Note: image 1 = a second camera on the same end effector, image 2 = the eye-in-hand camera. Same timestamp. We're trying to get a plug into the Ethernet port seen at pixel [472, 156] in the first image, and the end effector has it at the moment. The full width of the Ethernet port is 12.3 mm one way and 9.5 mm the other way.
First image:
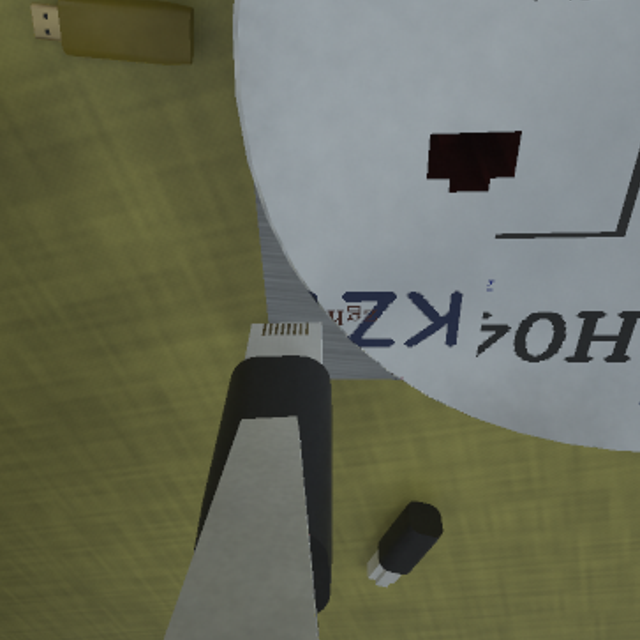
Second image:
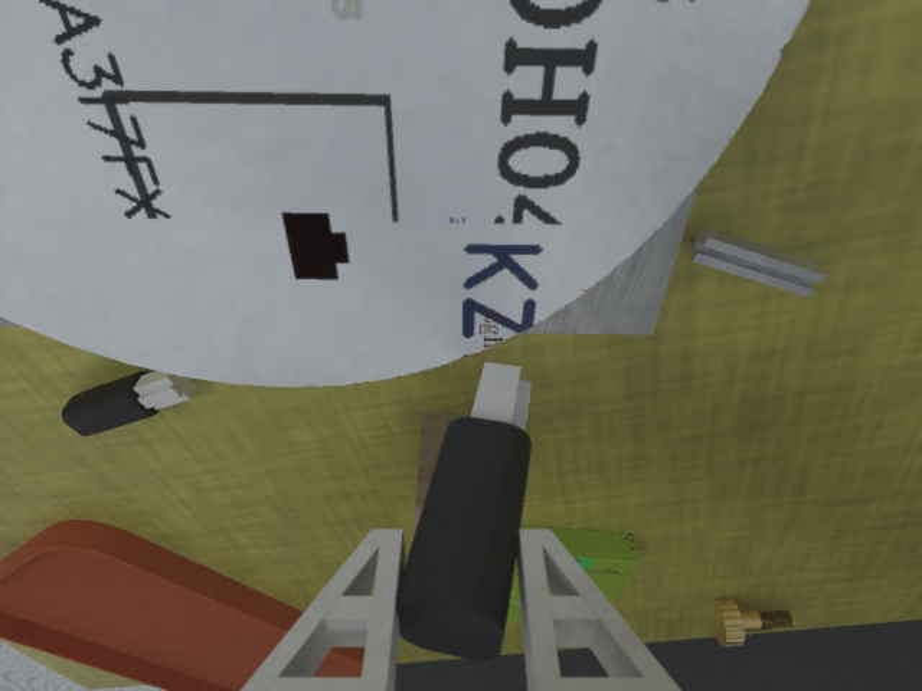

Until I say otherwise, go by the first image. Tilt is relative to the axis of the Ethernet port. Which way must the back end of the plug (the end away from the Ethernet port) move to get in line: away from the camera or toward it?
Away from the camera
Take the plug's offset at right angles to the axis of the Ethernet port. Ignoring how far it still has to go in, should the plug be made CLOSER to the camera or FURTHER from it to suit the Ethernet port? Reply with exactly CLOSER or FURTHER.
CLOSER
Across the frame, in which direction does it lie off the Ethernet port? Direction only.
left
